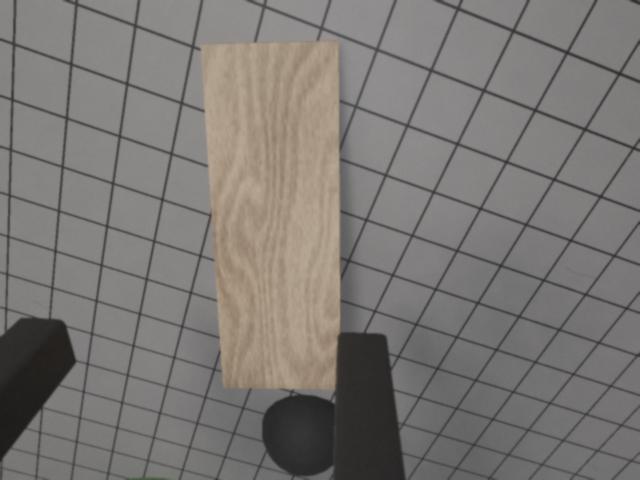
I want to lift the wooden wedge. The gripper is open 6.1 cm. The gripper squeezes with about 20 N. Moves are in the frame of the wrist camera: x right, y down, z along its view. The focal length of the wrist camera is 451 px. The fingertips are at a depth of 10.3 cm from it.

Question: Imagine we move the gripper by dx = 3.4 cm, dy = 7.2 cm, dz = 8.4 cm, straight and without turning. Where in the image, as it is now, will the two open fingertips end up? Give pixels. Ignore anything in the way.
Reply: (264, 468) and (411, 476)

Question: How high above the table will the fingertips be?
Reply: 2.2 cm

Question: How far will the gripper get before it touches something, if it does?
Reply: All the way
